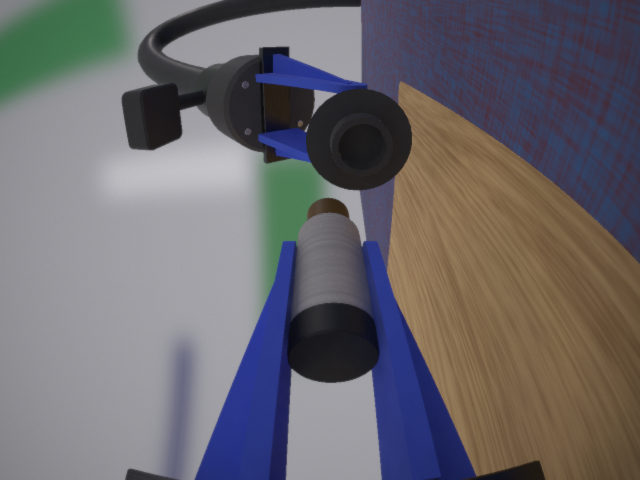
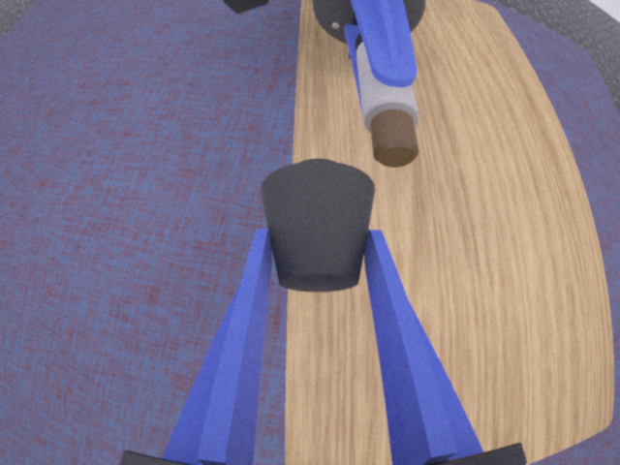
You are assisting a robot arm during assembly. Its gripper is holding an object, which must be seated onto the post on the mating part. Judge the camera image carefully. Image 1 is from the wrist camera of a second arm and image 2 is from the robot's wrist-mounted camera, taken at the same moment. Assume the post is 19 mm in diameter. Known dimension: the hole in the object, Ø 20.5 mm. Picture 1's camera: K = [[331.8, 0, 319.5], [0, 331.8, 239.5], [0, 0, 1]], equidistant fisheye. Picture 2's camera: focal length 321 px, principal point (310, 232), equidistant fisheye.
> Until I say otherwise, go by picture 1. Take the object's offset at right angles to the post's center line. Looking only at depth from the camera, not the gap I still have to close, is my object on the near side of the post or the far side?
It's on the near side.
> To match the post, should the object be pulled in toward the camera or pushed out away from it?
Pushed out
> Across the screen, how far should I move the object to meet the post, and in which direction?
20 mm to the left
